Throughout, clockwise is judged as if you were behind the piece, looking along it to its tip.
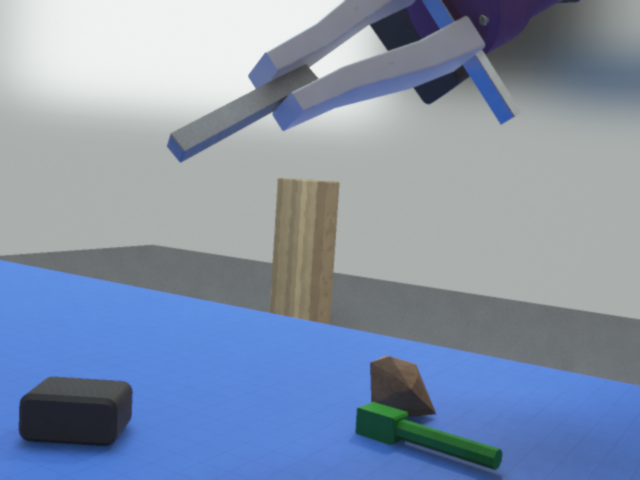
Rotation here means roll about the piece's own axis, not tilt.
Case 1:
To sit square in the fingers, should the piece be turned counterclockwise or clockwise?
counterclockwise

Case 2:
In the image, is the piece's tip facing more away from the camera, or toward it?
toward
